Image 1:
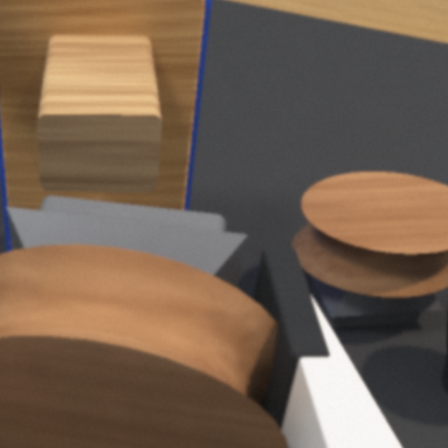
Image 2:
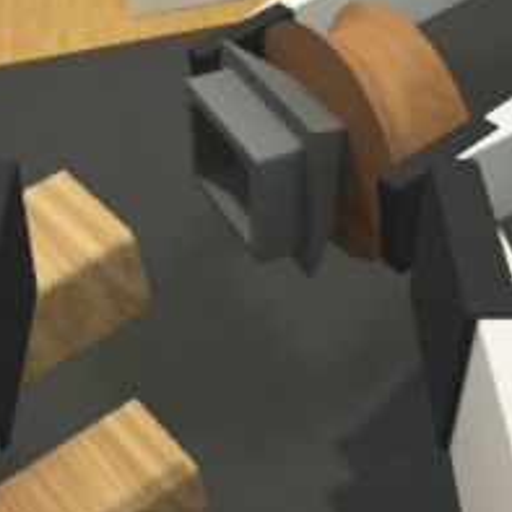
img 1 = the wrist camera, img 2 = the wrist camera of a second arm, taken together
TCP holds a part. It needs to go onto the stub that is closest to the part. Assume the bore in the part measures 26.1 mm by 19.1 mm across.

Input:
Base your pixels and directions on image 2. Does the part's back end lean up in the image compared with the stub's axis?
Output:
No

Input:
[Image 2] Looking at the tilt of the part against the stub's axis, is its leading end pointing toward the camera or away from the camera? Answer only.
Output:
Away

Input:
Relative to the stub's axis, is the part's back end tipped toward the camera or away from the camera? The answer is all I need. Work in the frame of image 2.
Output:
Toward

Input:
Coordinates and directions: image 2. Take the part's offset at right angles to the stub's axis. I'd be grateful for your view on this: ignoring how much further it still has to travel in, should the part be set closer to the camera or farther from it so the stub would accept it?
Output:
closer

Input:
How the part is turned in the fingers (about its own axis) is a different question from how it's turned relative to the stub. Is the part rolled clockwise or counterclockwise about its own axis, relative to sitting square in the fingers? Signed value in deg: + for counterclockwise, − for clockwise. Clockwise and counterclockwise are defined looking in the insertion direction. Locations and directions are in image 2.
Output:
1
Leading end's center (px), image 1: (131, 256)
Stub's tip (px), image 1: (99, 154)
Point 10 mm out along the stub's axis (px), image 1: (99, 180)
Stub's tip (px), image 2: (107, 238)
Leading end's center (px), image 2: (220, 171)
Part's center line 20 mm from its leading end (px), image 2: (311, 143)
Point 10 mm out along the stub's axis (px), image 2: (153, 211)
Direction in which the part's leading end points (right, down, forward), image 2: [-0.91, 0.30, -0.30]
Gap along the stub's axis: 2.84 cm
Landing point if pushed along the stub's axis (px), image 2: (96, 242)
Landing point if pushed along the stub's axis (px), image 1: (127, 175)
